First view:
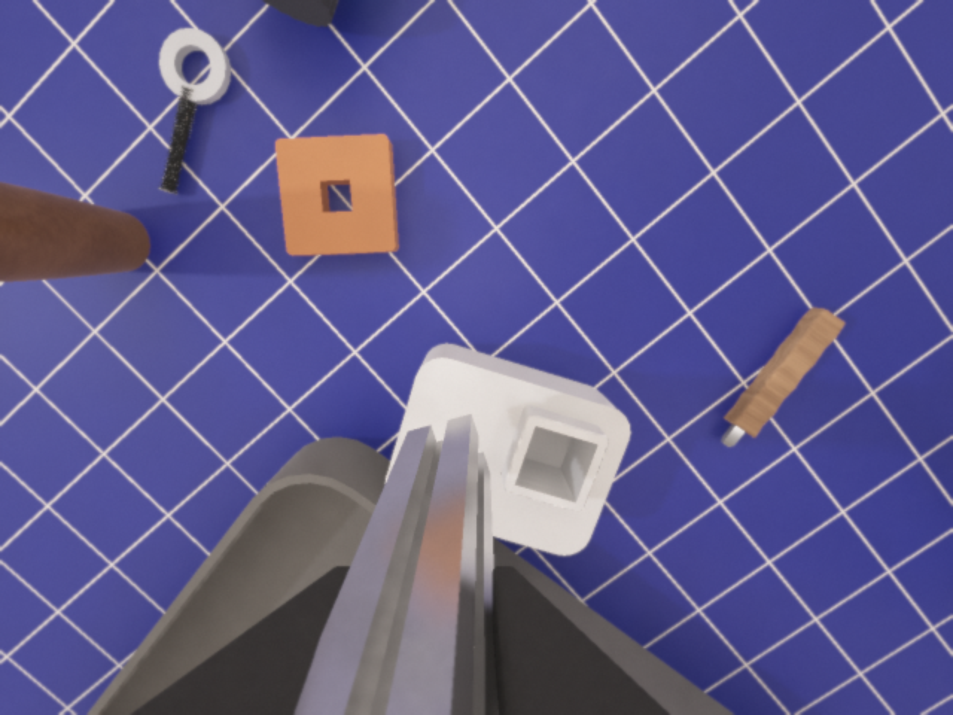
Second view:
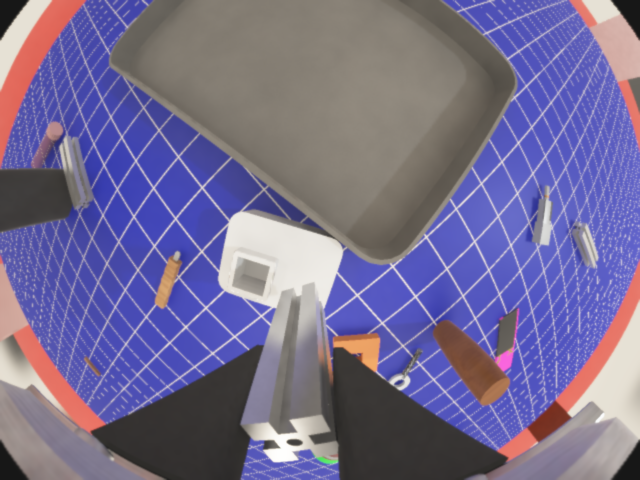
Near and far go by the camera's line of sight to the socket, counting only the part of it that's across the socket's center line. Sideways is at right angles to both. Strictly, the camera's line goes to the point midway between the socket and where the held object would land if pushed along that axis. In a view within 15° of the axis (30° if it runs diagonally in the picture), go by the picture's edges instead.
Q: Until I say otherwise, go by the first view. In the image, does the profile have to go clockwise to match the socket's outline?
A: Yes.

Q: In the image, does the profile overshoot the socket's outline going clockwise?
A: No.

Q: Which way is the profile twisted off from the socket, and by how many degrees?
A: Counterclockwise, 34°

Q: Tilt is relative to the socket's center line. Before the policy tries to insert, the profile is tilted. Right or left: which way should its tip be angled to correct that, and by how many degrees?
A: Left, 2 degrees

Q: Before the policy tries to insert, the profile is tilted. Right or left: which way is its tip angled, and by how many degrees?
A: Right, 2 degrees

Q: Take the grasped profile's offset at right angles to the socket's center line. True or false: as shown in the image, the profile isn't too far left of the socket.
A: False

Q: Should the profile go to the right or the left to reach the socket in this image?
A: The right

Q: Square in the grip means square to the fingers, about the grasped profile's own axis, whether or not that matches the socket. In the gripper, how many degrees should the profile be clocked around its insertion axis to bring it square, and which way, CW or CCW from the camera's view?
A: 17° CW

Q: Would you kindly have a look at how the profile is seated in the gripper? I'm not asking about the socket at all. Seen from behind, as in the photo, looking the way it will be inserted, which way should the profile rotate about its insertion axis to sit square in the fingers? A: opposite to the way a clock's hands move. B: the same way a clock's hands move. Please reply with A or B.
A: B

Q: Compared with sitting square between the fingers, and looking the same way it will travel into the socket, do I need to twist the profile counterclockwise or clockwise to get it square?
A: clockwise

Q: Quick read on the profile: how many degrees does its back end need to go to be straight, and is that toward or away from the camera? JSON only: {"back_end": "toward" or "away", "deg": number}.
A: {"back_end": "toward", "deg": 2}

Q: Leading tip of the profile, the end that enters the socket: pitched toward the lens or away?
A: Toward the lens

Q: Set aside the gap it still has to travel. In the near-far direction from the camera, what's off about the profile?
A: It's too near the camera.

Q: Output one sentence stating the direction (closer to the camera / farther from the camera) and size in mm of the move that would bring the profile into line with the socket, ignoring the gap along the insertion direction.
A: Move it 12.3 mm farther from the camera.

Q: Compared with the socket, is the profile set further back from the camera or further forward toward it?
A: Further forward
